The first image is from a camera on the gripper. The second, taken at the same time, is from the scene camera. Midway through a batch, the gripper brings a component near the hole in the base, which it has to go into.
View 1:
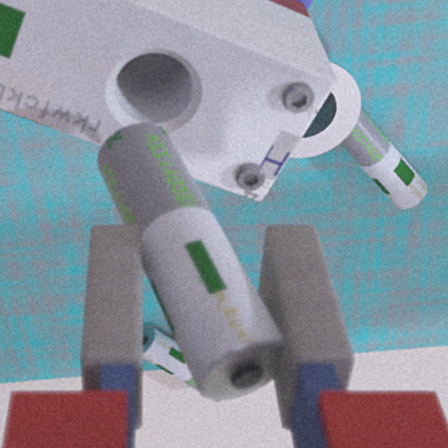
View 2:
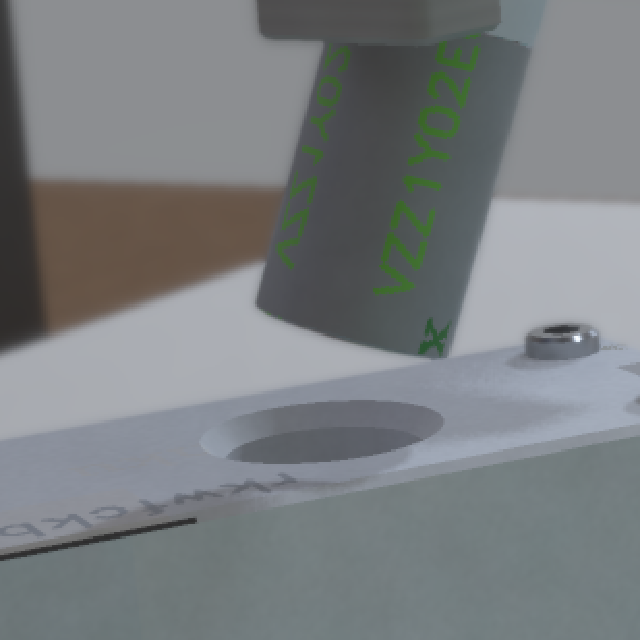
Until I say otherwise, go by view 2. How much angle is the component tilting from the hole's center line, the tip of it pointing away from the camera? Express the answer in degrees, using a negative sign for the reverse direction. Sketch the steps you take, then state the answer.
If it were straight, the component would be seen about 77° from end-on
It's seen about 85° from end-on
Its back end leans 85 - 77 = 8° away from the camera, so its tip points towards the camera
So: -8
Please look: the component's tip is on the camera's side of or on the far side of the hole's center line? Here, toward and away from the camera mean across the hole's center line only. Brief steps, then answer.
View 2: tip at (350, 334), hole at (321, 430)
View 1: tip at (133, 152), hole at (153, 93)
Let g be the gap along the axis, d the offset away from view 2's camera, and s the offset to the right in view 2
s ≈ 2.7 mm
In view 2 it looks 6.6 mm out along the axis: 0.97 g + 0.24 d = 6.6
In view 1 it looks -4.1 mm across the axis (right is positive): 0.74 d + 0.68 s = -4.1
Solving: g = 8.8 mm, d = -8.0 mm
So: Camera's side
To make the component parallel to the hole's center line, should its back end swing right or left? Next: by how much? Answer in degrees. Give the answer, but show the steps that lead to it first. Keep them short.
Tip at (350, 334)
10 mm back along its center line: (387, 197)
If it were straight, that would be at (338, 195)
The difference has a component of 48.9 px right
At about 14.32 px/mm, that's 48.9 / 14.32 = 3.4 mm
Its back end leans asin(3.4 / 10) = 20° that way, so its tip points left
So: Left, 20°
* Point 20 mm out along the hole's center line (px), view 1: (155, 149)
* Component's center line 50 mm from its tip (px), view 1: (244, 372)
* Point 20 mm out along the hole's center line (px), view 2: (297, 162)
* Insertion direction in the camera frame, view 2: [0.09, 0.96, 0.27]
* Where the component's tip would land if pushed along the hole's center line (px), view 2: (360, 454)
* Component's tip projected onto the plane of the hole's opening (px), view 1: (133, 128)
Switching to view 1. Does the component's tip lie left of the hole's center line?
Yes
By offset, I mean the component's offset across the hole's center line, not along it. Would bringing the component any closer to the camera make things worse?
No
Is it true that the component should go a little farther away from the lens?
No
